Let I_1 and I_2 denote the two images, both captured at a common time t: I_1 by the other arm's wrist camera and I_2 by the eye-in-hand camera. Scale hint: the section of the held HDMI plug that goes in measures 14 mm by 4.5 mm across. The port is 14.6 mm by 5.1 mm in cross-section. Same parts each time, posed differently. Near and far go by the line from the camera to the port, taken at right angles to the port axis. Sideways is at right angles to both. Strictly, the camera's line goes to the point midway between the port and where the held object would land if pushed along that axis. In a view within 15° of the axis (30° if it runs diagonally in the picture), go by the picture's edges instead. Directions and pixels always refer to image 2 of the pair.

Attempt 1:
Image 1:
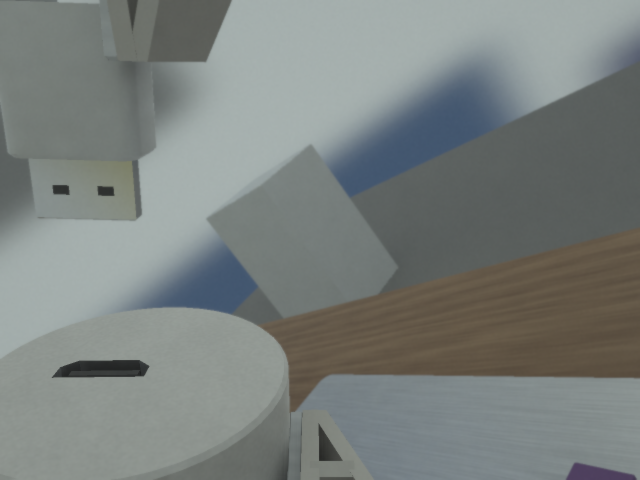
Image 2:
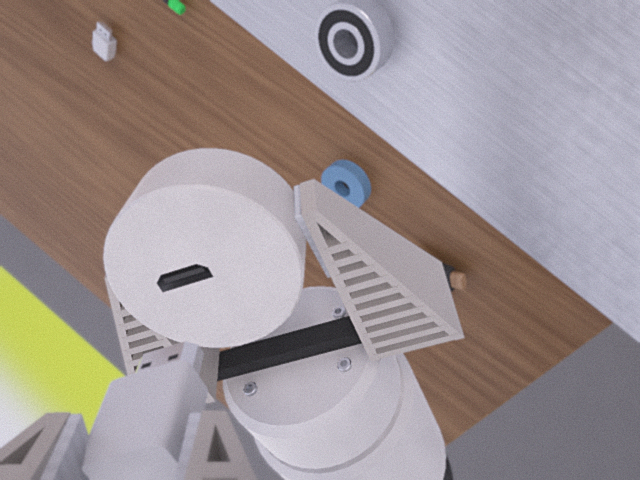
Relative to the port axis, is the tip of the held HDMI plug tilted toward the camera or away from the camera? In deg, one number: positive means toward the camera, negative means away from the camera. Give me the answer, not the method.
-1.4
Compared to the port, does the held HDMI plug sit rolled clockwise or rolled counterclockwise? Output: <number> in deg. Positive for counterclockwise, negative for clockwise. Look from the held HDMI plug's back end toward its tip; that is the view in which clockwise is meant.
-0.1
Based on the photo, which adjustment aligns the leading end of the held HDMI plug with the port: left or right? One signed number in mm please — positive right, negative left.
-3
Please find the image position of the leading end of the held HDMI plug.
x=169, y=354

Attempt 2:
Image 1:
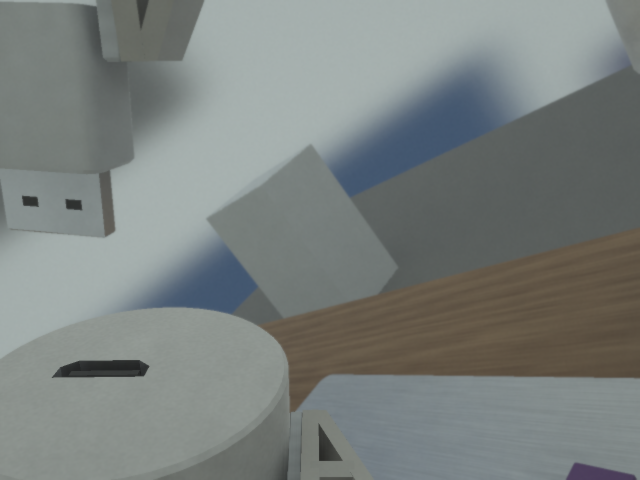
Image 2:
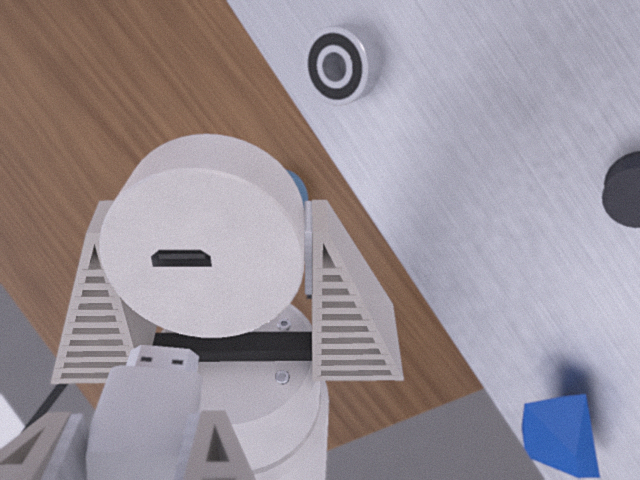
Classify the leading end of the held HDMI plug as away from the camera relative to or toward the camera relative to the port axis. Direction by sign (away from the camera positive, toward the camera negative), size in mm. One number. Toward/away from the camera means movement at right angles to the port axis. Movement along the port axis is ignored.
6
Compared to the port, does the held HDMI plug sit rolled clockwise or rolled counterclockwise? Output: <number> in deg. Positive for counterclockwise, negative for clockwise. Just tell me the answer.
-10.0
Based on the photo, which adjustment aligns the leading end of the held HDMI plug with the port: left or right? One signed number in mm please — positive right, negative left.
-3
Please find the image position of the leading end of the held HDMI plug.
x=165, y=354

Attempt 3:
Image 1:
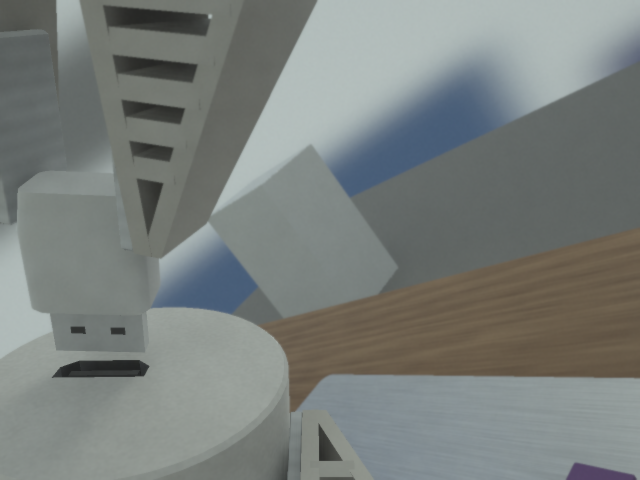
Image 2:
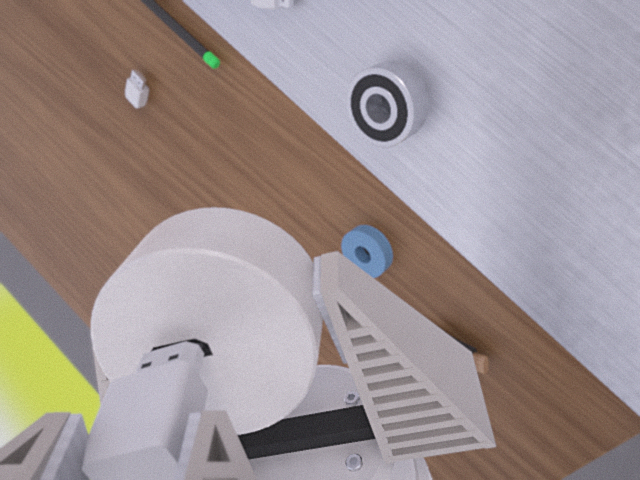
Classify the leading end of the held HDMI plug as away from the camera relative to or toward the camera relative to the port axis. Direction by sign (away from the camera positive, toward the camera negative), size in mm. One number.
-1
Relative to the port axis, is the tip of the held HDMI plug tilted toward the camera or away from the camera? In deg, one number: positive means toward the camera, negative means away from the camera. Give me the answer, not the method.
2.3
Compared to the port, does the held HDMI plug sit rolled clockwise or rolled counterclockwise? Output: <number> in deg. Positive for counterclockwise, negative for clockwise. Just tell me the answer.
2.1
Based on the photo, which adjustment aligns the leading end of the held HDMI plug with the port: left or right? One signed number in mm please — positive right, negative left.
1
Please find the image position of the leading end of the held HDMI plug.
x=169, y=354

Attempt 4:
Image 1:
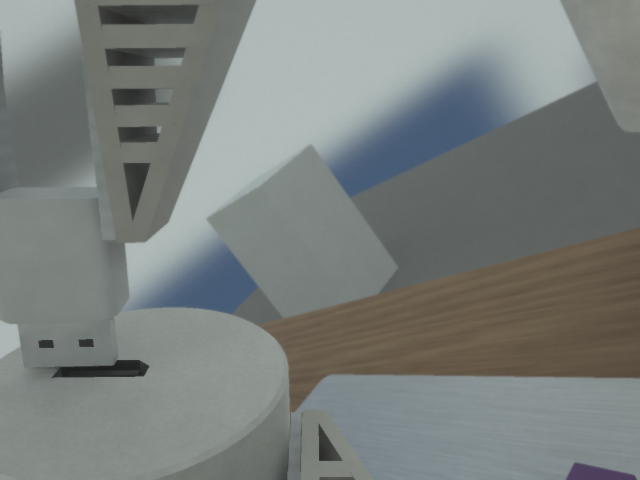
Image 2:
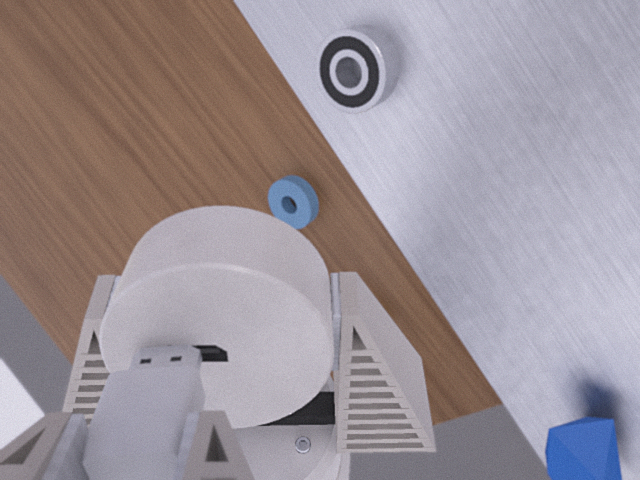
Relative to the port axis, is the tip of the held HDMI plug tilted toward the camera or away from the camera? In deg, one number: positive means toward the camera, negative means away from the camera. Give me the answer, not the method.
-2.5
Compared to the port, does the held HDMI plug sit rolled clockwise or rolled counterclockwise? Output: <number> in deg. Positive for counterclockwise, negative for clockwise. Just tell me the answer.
3.7
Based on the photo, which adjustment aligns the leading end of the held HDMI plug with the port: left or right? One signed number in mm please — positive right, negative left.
5
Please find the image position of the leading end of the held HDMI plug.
x=167, y=353

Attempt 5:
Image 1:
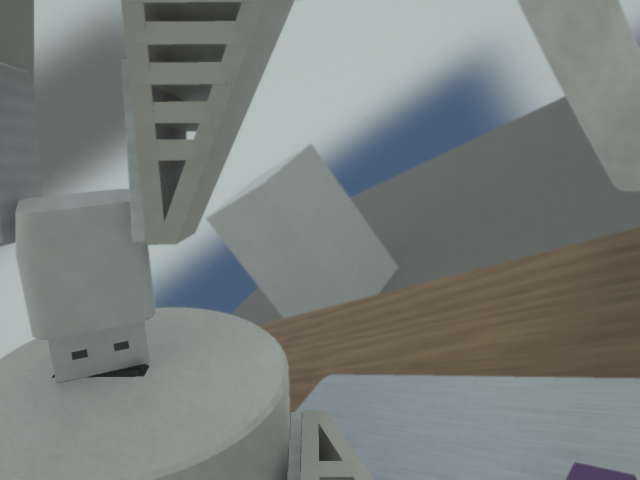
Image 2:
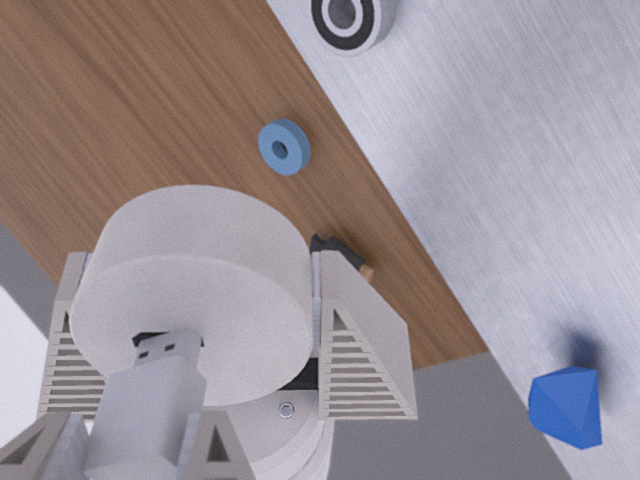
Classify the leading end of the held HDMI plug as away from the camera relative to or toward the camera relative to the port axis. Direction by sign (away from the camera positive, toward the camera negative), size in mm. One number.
0
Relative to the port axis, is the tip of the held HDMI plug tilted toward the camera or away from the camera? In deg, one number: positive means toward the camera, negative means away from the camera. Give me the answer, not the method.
0.6
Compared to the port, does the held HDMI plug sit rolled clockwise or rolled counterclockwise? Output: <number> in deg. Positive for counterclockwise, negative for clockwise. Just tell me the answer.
23.6
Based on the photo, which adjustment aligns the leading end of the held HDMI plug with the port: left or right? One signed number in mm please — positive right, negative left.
0
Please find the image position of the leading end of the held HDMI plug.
x=167, y=340
